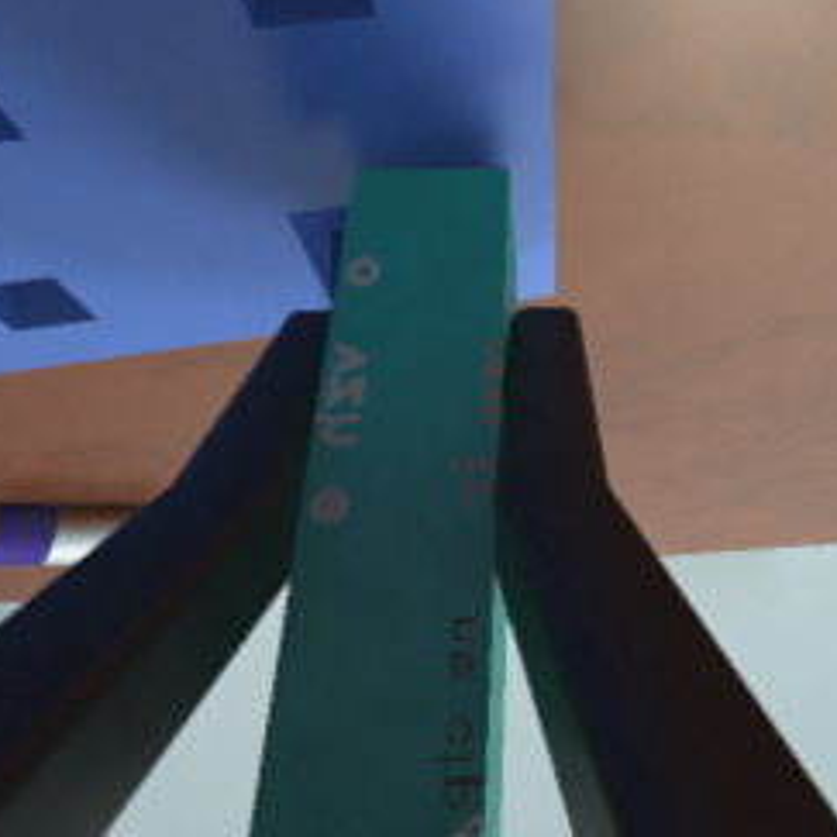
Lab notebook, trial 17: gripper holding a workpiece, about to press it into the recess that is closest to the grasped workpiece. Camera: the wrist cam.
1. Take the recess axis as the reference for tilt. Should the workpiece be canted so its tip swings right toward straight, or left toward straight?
Left
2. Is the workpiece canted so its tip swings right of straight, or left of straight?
Right
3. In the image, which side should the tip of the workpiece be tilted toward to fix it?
Left
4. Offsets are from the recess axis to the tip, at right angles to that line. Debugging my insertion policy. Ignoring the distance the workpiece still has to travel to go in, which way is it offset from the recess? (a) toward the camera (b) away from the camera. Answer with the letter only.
a
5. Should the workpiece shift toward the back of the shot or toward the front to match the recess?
Toward the back
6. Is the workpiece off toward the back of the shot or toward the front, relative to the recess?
Toward the front
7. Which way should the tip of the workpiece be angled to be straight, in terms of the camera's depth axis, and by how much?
Toward the camera, 2°
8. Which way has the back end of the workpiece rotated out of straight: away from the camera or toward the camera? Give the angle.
Toward the camera, 2°
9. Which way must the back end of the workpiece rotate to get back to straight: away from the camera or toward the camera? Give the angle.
Away from the camera, 2°
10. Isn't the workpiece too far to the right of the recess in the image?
Yes
